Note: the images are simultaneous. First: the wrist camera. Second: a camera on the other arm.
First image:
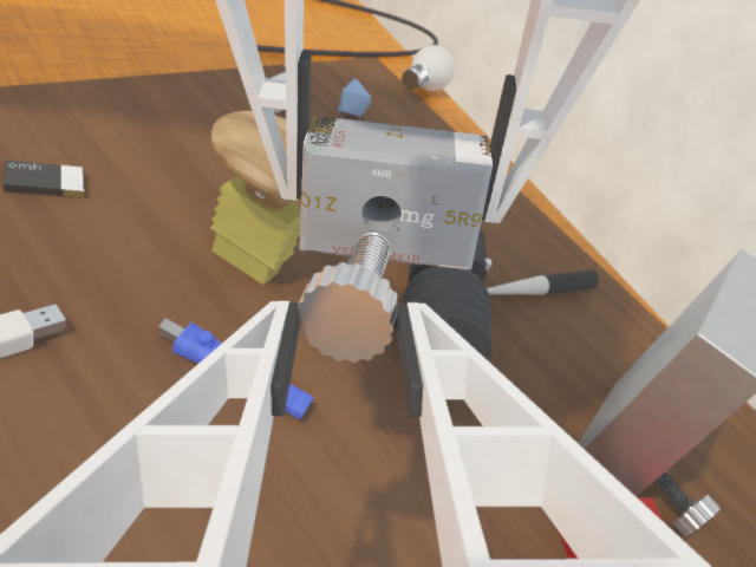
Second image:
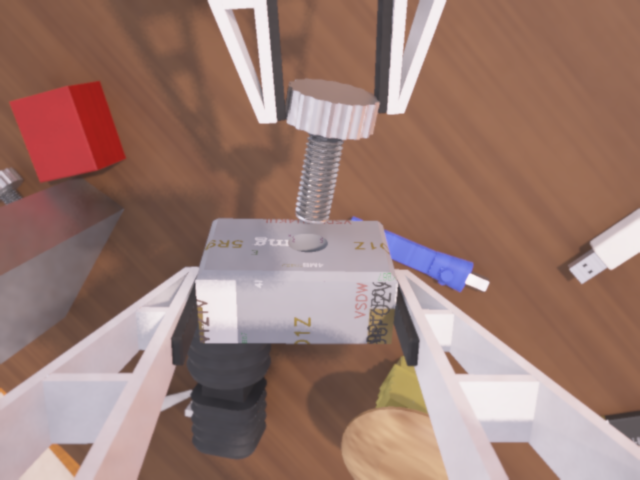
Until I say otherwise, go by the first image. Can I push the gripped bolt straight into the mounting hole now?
No. Swing the gripped bolt's tail end 8.0 degrees right, pivoting on its tip. Move the gripped bolt 1 mm right and 7 mm toward the camera. Then slide it straight in.
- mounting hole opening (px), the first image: (381, 213)
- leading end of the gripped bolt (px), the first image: (374, 246)
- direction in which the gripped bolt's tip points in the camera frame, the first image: [0.18, -0.56, 0.81]
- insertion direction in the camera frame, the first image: [0.04, -0.58, 0.81]
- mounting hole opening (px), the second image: (307, 242)
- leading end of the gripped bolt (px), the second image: (311, 216)
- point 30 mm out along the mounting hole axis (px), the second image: (310, 107)
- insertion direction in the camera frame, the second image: [-0.04, 0.89, 0.46]
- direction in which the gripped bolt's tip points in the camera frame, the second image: [-0.18, 0.87, 0.45]
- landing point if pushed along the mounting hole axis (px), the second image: (311, 229)
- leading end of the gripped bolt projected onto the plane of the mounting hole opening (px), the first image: (374, 239)

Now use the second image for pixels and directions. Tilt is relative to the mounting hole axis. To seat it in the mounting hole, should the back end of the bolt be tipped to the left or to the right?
left
